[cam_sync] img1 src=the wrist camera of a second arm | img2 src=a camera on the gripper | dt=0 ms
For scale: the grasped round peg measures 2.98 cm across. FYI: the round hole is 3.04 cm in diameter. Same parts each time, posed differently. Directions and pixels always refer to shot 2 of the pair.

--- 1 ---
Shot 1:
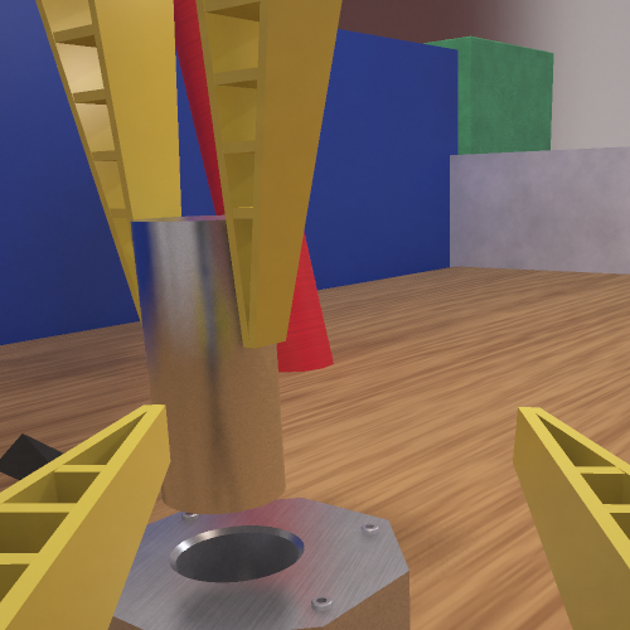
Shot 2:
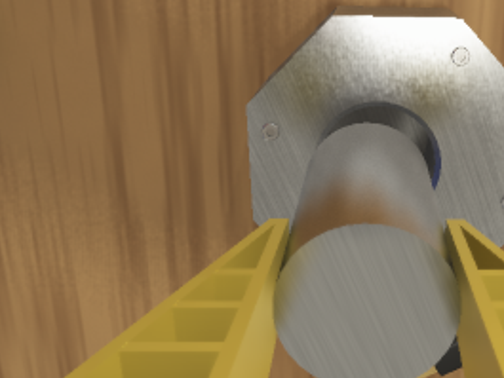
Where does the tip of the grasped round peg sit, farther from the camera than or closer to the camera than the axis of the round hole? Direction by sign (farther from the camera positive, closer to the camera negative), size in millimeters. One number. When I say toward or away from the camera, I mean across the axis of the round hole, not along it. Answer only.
-0.1

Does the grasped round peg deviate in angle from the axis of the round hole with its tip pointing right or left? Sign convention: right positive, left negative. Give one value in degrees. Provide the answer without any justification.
0
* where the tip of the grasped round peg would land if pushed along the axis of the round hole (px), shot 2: x=367, y=165

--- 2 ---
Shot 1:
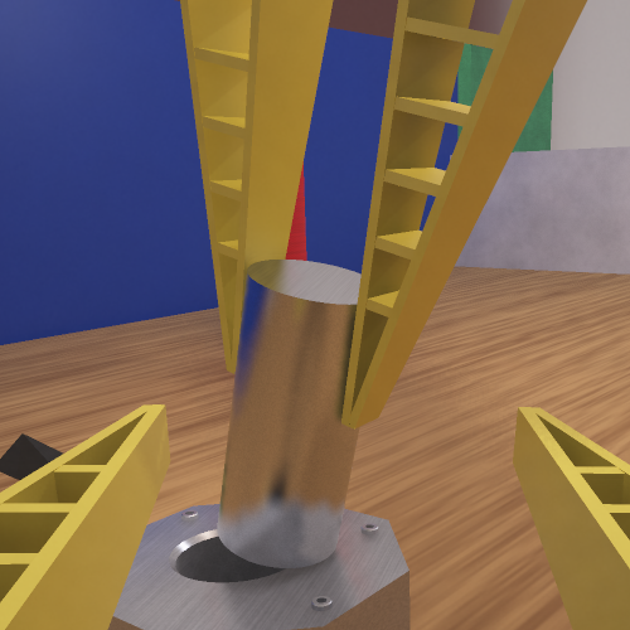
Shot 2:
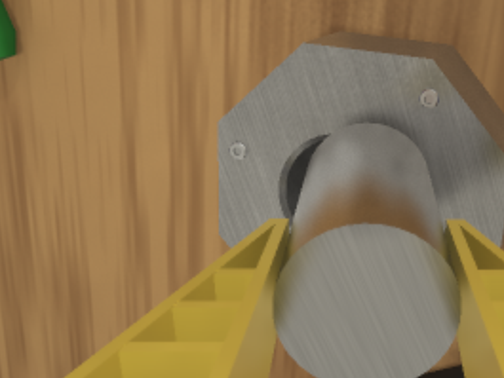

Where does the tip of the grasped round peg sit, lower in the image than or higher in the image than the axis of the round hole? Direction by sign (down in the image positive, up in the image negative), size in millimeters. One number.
-6.0

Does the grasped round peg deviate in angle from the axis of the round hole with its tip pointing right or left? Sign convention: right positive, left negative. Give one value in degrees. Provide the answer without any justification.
-15
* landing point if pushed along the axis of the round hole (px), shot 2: x=372, y=178

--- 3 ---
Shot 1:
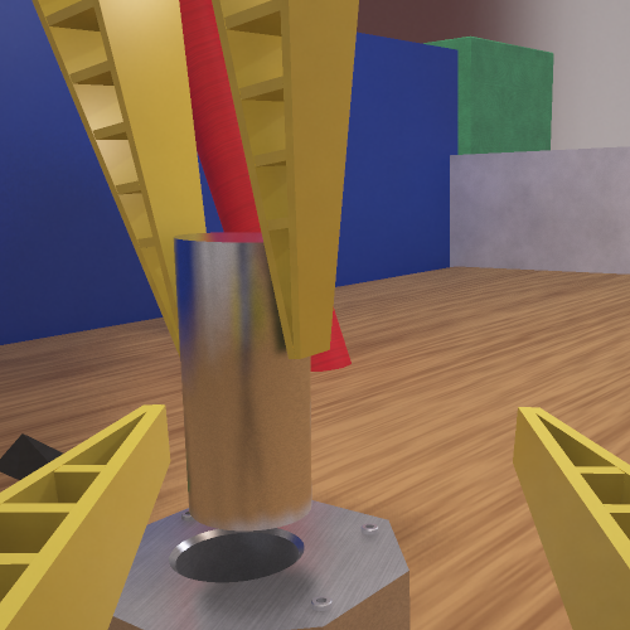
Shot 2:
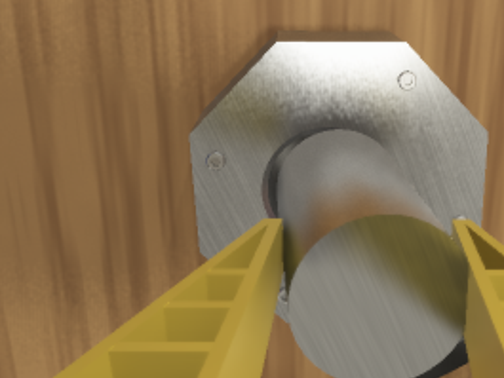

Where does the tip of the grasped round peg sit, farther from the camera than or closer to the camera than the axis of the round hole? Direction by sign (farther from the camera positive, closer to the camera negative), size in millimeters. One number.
-3.2

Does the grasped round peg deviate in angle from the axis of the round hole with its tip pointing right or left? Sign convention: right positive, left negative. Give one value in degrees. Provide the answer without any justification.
-3
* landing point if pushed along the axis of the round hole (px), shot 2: x=336, y=177
